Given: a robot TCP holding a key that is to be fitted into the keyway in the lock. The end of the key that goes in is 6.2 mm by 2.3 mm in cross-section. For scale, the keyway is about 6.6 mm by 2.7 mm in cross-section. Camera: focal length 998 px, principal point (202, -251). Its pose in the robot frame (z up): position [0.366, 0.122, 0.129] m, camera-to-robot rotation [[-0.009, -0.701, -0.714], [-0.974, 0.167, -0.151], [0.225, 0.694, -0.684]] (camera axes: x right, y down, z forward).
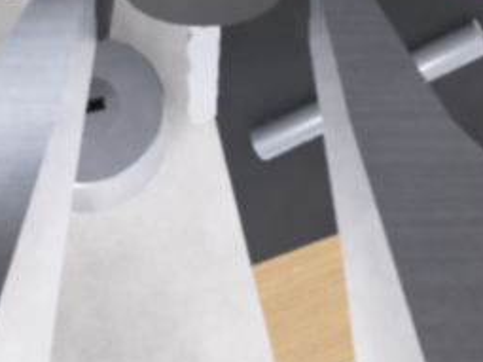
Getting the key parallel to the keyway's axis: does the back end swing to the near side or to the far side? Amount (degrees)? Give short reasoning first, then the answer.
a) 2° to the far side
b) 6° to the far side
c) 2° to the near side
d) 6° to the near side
If it were straight, the key would be seen about 24° from end-on
It's seen about 30° from end-on
Its back end leans 30 - 24 = 6° to the far side, so its leading end points to the near side
Answer: d

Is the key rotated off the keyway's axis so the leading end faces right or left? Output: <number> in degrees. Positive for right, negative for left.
-2

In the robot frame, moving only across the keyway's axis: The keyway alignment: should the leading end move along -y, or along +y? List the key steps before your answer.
Move right ≈ -20.4 mm, along [0.00, -1.00, 0.07]
Move to the far side ≈ 6.0 mm, along [0.00, -0.07, -1.00]
y: -20.4 × -1.0 + 6.0 × -0.07 = 20.0 mm
Answer: +y

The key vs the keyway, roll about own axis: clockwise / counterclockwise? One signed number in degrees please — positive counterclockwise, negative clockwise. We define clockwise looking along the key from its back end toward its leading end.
-13

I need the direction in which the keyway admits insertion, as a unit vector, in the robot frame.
[-1.00, 0.00, 0.00]

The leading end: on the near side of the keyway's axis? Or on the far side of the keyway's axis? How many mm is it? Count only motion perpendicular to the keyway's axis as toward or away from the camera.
6.0 mm to the near side

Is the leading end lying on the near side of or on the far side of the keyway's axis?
Near side

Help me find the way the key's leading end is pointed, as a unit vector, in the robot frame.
[-0.99, 0.05, 0.09]

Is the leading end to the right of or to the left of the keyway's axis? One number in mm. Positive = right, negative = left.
20.4

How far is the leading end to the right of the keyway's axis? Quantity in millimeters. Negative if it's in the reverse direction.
20.4

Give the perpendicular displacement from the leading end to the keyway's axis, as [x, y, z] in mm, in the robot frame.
[0.0, 20.0, -7.5]
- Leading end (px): (198, 117)
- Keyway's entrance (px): (87, 106)
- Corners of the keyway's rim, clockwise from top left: (69, 104), (103, 96), (106, 109), (71, 117)
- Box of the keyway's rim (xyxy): [69, 96, 106, 117]
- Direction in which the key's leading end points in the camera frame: [-0.02, 0.77, 0.64]
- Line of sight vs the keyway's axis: 26°
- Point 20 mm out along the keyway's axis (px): (77, 56)
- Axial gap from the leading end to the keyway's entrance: 1.3 mm
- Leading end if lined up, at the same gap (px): (87, 103)
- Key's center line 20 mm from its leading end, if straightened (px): (197, 67)
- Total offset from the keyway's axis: 21.3 mm
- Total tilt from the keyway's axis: 6°
